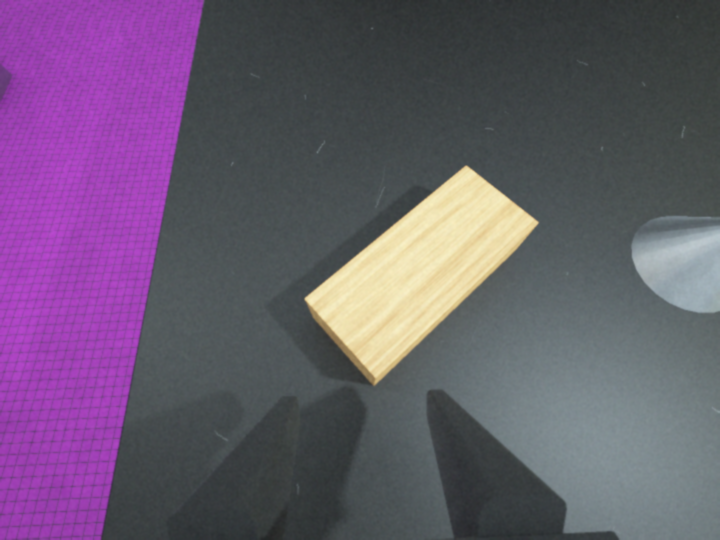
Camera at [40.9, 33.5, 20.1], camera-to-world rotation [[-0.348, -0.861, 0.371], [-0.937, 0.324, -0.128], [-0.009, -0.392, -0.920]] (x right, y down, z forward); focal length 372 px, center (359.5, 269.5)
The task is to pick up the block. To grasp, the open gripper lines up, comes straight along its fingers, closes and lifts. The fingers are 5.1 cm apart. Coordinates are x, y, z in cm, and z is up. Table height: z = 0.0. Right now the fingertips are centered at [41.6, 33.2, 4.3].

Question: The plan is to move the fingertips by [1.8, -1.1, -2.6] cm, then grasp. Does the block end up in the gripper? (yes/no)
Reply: no
